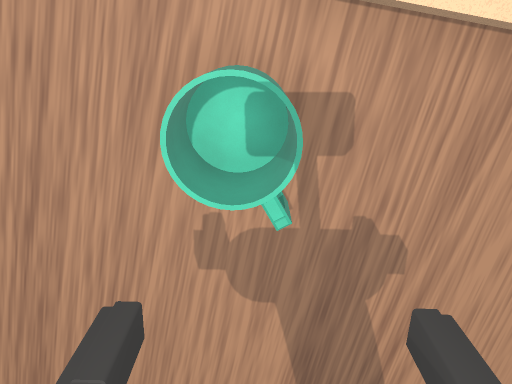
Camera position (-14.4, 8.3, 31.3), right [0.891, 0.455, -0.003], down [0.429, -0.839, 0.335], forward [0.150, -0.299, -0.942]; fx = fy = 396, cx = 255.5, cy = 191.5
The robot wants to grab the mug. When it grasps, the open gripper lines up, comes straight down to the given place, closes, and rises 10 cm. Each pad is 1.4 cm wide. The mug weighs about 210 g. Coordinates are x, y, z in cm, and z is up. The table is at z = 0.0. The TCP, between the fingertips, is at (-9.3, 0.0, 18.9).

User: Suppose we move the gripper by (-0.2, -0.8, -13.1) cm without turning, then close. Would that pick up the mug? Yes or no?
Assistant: Yes

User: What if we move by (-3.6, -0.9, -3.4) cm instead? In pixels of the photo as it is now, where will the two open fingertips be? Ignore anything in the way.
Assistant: (82, 257) and (303, 262)

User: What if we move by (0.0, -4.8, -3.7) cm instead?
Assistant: (128, 344) and (327, 349)

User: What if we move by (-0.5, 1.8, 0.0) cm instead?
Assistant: (149, 279) and (425, 286)
